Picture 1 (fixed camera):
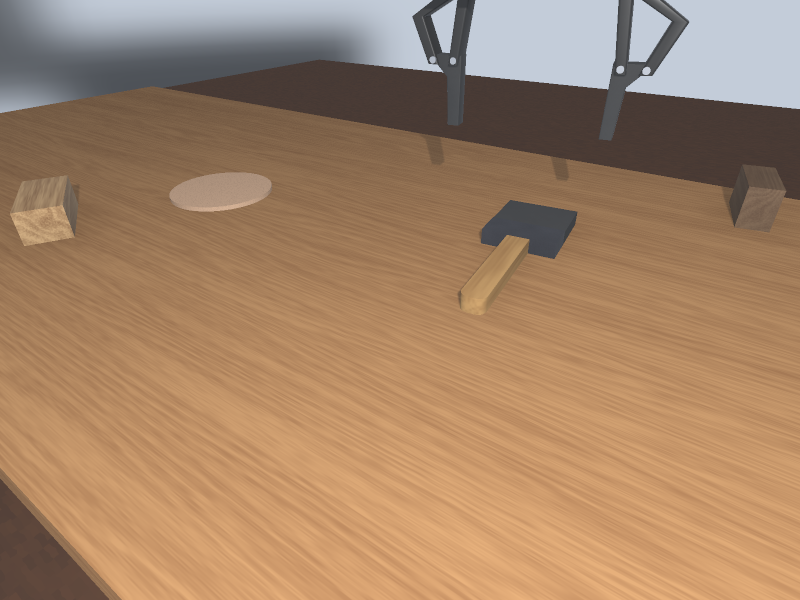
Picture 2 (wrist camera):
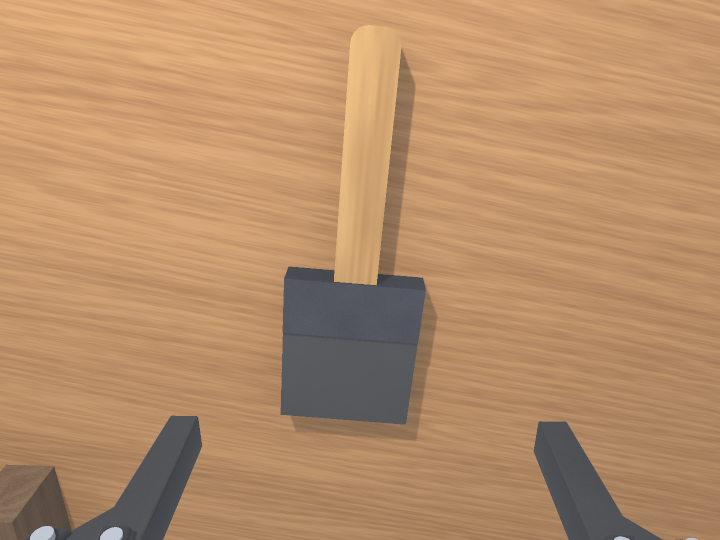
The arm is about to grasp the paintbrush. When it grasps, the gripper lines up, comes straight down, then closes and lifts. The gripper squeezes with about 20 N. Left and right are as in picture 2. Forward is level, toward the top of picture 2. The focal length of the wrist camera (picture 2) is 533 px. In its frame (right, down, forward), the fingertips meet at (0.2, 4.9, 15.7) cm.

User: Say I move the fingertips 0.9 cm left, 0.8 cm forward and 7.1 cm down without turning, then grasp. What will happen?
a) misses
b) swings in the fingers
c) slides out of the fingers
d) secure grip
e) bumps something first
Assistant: a

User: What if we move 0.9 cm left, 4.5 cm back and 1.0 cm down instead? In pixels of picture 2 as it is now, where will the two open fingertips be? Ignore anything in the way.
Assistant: (197, 517) and (483, 522)

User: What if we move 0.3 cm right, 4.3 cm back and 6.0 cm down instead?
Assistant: (258, 418) and (489, 422)

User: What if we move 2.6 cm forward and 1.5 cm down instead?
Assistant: (204, 330) and (533, 334)
